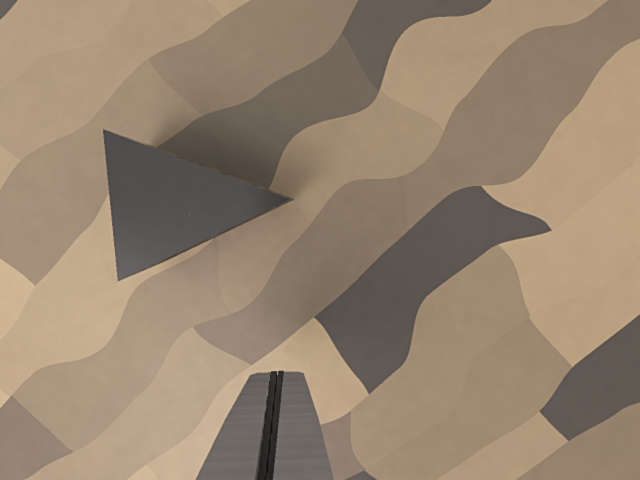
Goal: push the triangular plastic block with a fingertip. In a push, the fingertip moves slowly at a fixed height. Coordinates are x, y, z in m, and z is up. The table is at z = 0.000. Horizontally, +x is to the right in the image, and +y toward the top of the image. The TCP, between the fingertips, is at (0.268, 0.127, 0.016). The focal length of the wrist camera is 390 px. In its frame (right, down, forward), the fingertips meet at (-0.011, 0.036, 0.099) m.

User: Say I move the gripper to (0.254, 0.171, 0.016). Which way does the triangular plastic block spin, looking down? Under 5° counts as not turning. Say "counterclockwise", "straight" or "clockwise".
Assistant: counterclockwise
